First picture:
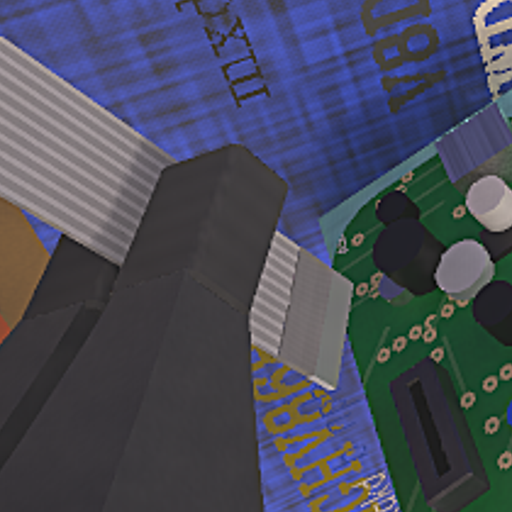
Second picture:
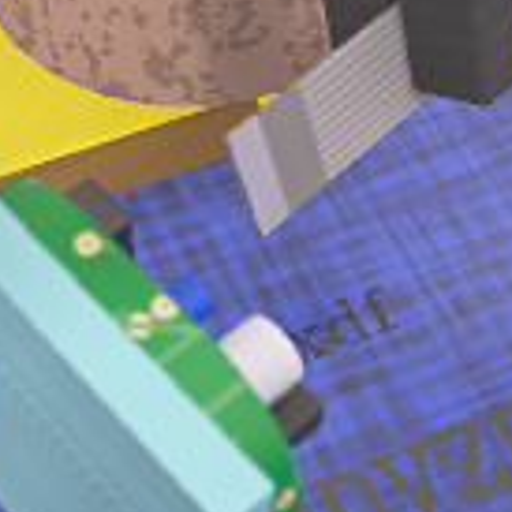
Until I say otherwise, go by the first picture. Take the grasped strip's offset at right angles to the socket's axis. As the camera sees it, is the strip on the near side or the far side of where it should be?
the far side
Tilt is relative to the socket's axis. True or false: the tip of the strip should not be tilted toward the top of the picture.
True
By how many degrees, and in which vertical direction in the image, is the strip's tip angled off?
2.7° up
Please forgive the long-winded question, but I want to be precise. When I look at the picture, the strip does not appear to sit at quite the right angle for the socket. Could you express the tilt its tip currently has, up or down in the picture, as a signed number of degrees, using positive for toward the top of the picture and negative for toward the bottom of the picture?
+2.7°
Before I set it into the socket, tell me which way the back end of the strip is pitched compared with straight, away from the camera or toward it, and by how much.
Away from the camera by 1.7°
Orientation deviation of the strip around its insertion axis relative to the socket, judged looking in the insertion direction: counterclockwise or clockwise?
clockwise
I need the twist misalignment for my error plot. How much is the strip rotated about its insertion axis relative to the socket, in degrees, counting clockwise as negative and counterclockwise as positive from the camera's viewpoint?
-26.2°
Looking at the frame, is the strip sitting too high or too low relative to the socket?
Too high
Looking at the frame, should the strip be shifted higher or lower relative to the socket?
Lower
